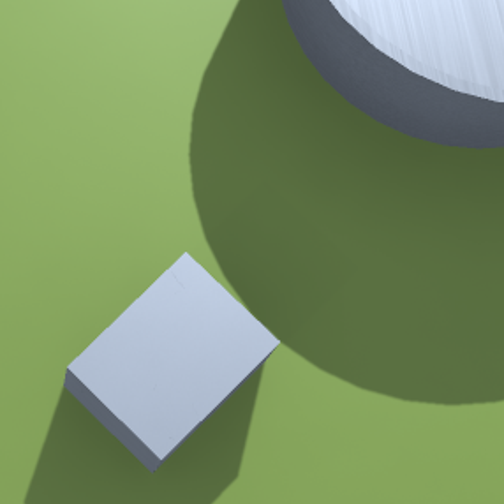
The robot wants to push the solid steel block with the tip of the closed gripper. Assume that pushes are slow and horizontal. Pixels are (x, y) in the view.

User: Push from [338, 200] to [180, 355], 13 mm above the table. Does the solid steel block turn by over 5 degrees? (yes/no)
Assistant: no
